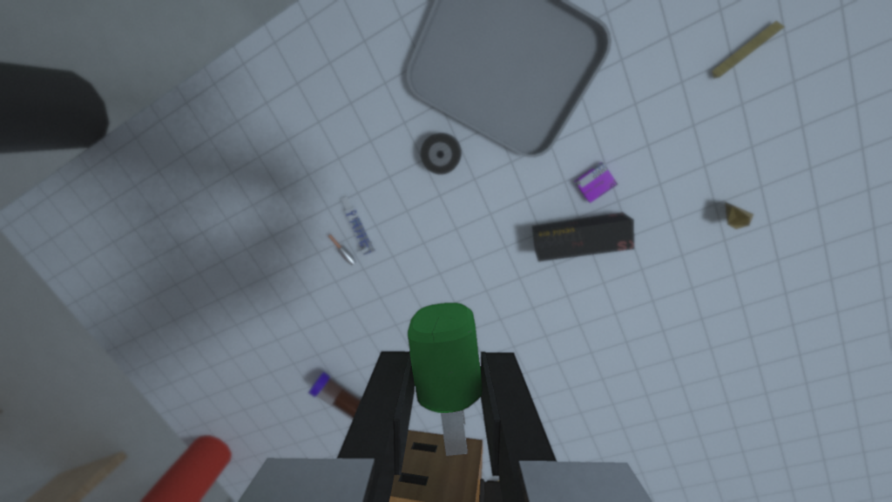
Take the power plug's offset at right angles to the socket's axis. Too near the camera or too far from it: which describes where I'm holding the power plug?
Too far from it.

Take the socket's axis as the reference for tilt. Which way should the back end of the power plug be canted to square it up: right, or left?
It should be canted right.

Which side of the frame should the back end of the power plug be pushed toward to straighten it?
Right

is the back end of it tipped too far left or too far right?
left

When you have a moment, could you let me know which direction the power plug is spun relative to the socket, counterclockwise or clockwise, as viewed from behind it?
Counterclockwise

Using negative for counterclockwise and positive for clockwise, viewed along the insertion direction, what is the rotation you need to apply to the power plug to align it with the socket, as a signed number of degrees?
+10.1°

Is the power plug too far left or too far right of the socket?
right

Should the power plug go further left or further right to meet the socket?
left
